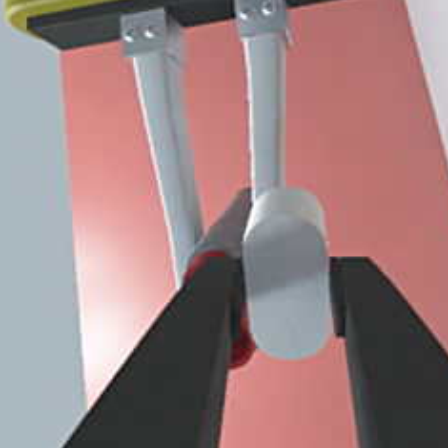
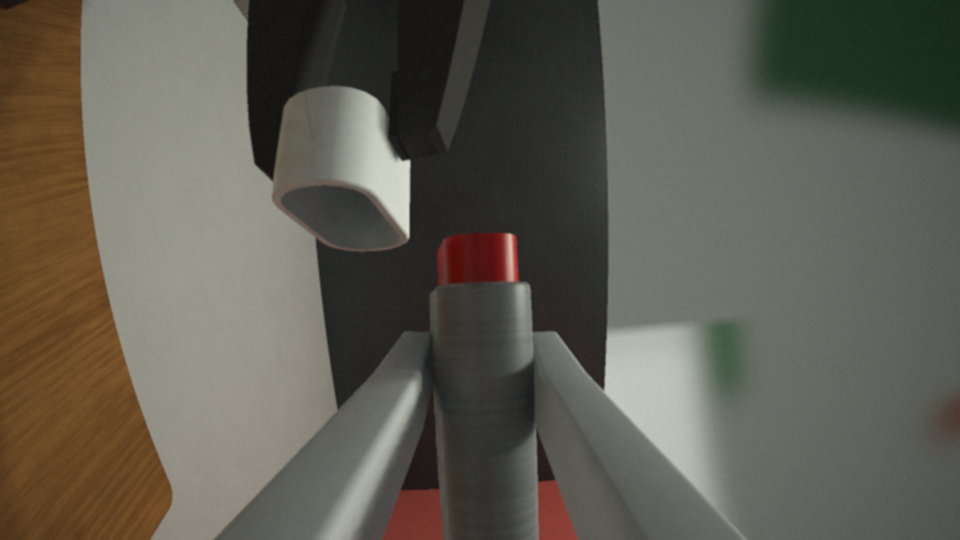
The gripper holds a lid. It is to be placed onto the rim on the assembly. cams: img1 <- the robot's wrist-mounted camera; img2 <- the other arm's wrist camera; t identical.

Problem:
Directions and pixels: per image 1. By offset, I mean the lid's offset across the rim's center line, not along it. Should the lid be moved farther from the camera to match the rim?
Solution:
Yes
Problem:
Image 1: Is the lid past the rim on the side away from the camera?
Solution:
No
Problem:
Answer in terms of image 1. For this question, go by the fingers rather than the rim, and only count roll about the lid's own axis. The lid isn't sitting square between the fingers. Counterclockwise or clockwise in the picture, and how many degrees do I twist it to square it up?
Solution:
Clockwise, 3°
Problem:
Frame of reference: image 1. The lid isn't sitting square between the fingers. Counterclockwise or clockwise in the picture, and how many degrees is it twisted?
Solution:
Counterclockwise, 3°
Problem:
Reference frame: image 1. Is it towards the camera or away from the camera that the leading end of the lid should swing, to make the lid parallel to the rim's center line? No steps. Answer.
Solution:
Away
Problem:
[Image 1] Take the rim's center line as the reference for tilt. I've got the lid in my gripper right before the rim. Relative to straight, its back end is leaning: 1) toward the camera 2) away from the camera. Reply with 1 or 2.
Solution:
2
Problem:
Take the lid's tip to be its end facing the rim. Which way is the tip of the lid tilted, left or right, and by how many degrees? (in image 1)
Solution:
Left, 4 degrees
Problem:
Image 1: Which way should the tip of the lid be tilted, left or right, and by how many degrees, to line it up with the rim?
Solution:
Right, 4 degrees
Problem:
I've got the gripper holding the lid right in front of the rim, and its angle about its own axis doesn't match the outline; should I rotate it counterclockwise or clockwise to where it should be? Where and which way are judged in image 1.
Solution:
Rotate it 15° counterclockwise.
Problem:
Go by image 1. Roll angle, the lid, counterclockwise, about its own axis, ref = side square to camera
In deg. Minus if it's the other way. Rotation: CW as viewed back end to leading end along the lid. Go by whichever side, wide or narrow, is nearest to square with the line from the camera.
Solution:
7
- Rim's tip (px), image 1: (217, 316)
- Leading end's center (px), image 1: (289, 251)
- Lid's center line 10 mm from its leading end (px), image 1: (288, 272)
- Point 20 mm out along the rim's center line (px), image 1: (199, 357)
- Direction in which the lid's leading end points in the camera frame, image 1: [0.04, -0.25, 0.97]
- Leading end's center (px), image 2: (346, 222)
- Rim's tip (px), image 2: (473, 245)
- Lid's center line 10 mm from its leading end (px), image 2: (348, 174)
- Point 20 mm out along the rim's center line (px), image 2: (469, 156)
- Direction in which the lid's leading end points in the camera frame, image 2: [0.04, 0.97, -0.26]
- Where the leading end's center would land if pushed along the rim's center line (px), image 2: (346, 239)
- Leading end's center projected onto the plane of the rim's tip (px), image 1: (290, 247)
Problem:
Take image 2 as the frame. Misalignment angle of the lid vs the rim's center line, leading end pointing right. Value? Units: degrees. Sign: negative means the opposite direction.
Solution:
-1
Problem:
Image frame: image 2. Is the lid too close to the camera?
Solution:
Yes.
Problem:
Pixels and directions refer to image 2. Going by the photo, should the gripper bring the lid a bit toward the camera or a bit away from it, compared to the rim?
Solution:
A bit away from the camera, 13.3 mm.
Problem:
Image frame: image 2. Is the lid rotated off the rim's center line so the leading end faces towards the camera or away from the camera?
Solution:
Towards
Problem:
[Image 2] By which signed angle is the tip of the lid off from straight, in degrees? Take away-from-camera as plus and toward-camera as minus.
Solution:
-9°
